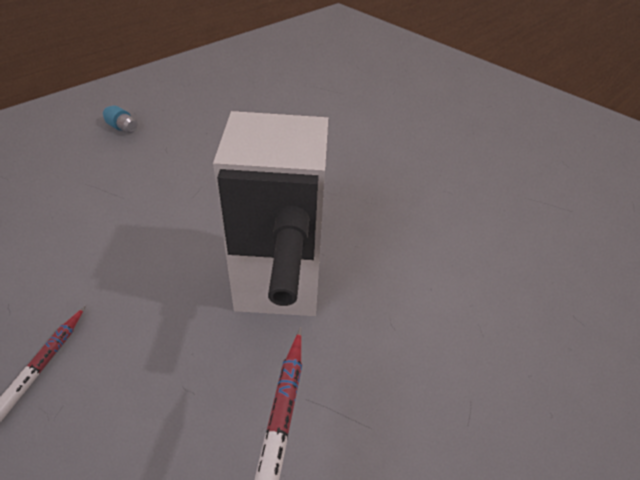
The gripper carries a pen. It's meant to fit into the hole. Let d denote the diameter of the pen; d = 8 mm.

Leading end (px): (300, 327)
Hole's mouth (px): (282, 297)
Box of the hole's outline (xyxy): [272, 291, 292, 303]
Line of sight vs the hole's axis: 52°
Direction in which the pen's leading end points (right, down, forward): [0.15, -0.69, 0.71]
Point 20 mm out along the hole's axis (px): (277, 338)
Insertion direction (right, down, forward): [0.04, -0.70, 0.71]
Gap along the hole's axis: 7 mm
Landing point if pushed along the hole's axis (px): (301, 314)

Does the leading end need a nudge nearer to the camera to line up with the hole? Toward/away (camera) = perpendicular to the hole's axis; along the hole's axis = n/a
Yes

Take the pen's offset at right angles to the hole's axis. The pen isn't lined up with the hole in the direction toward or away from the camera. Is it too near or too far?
Too far
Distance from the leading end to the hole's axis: 14 mm
